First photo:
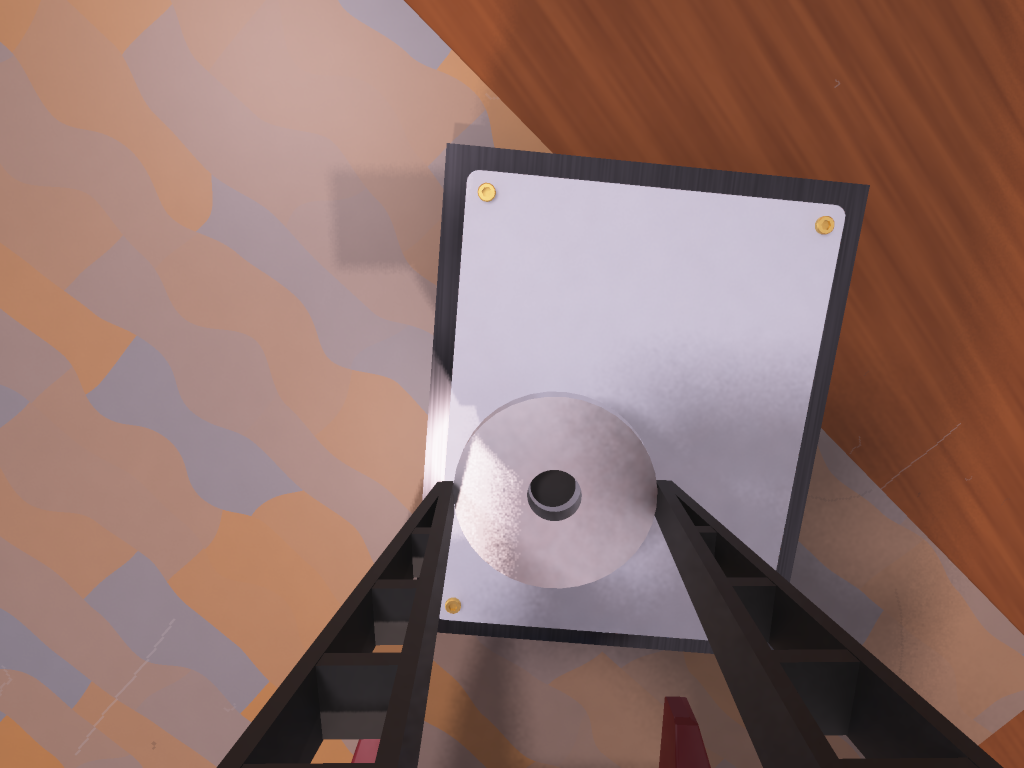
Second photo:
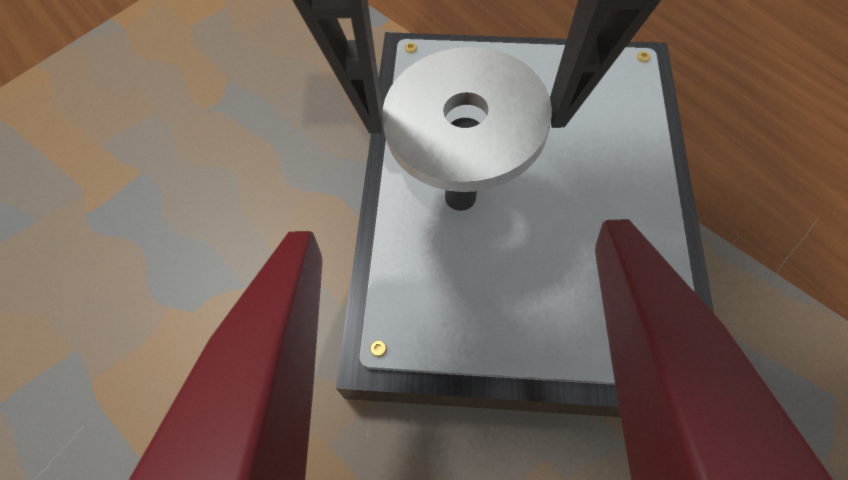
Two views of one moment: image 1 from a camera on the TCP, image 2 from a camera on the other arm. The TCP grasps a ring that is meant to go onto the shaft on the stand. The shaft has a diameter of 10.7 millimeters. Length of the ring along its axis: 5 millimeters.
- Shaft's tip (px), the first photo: (553, 485)
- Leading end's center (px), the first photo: (554, 487)
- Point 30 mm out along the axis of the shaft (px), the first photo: (563, 542)
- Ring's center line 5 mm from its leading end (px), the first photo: (554, 495)
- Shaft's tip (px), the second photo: (465, 132)
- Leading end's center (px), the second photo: (466, 122)
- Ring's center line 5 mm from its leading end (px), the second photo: (465, 110)
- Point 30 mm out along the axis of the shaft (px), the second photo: (471, 52)
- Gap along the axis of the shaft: 3.3 mm
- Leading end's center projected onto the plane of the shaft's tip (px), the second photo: (465, 129)
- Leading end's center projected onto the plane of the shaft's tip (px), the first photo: (553, 481)

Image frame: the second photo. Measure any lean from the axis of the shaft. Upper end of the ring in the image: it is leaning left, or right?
left

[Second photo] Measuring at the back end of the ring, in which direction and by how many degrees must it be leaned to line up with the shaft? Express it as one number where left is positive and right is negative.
-4.0°

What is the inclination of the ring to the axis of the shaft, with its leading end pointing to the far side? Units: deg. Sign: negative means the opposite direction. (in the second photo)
0.4

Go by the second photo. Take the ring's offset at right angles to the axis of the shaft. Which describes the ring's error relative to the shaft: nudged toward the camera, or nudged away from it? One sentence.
It's nudged away from the camera.

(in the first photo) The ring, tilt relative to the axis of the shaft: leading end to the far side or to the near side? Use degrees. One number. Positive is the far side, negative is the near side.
0.8
